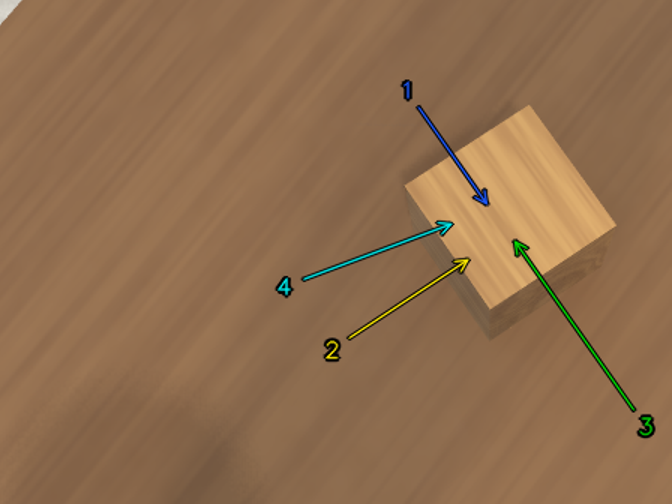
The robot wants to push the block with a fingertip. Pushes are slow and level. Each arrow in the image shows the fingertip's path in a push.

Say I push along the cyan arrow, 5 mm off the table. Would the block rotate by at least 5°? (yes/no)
yes
